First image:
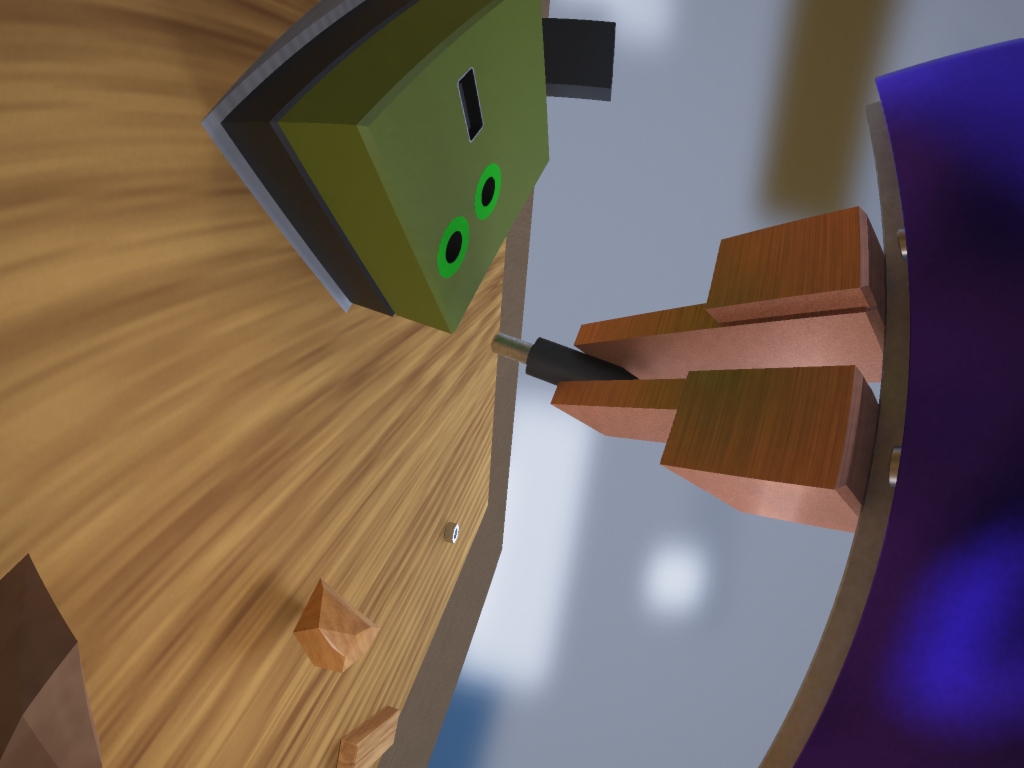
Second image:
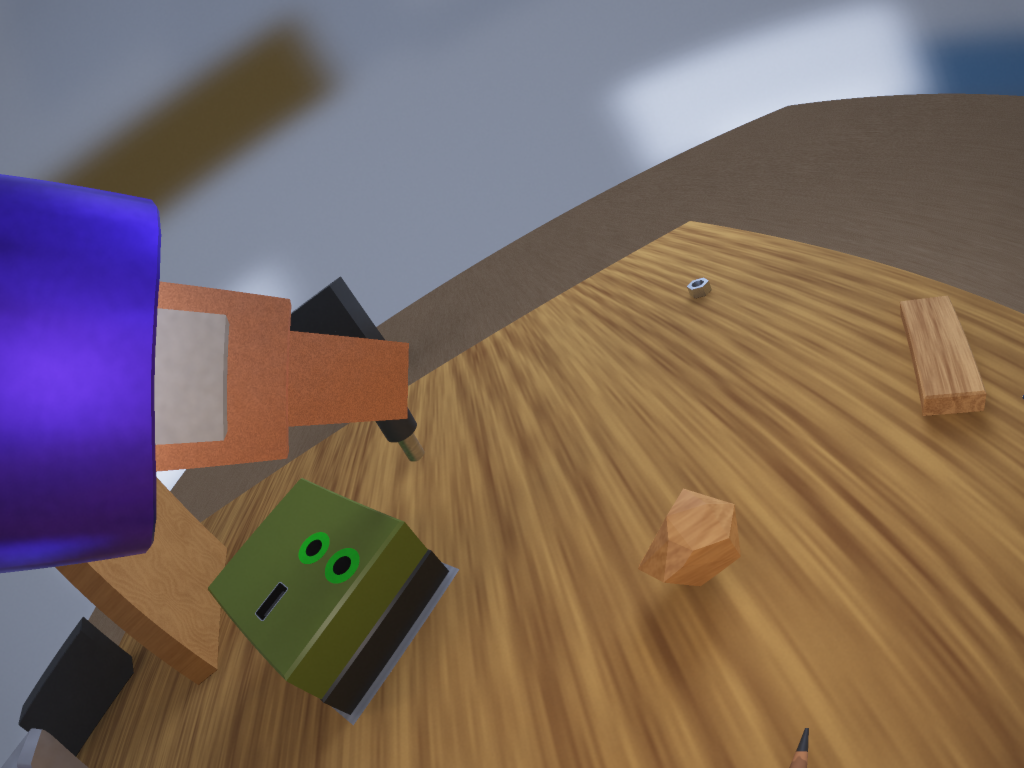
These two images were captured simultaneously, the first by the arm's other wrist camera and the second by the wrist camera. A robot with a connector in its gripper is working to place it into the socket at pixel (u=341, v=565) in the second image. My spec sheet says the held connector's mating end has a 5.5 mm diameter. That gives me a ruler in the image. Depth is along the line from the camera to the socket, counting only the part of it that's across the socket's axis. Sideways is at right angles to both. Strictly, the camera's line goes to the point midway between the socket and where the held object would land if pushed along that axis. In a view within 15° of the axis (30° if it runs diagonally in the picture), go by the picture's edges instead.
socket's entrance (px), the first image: [453, 247]
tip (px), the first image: [493, 341]
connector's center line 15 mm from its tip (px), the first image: [547, 361]
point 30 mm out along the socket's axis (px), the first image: [613, 295]
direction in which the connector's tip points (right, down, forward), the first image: [-0.92, -0.35, 0.20]
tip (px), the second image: [417, 456]
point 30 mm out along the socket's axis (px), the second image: [273, 495]
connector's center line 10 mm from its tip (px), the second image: [402, 433]
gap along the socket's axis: 1.9 mm
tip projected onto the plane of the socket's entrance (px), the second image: [420, 461]
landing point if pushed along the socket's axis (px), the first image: [487, 339]
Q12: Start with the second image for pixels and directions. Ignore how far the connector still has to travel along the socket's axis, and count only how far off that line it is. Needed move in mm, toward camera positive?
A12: 14.2 mm
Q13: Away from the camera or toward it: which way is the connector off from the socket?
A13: away
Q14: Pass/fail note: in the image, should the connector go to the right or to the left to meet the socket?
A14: To the left
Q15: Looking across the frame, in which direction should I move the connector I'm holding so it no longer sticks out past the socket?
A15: To the left.
